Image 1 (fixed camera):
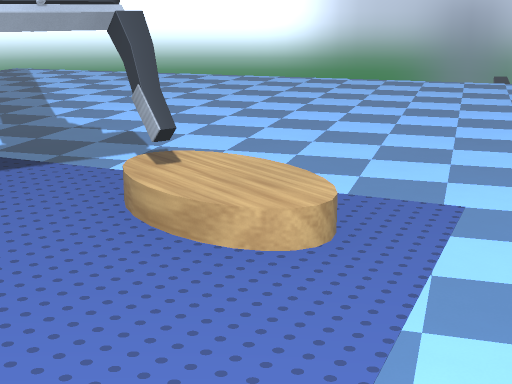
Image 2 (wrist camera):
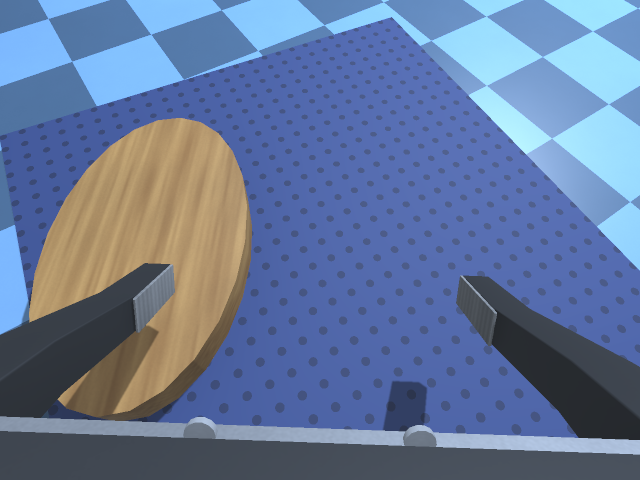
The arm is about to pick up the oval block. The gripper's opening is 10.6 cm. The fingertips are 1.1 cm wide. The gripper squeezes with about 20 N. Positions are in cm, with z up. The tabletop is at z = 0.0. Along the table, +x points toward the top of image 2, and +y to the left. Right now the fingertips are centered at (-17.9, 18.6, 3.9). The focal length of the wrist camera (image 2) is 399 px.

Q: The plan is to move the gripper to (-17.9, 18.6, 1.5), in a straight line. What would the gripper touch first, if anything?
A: The oval block

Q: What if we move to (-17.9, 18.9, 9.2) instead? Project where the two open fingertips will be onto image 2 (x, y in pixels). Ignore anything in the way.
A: (100, 196) and (511, 212)

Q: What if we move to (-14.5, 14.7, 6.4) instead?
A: (278, 163) and (570, 175)

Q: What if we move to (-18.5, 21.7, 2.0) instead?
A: (108, 310) and (369, 320)

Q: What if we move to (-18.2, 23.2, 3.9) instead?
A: (46, 283) and (334, 294)
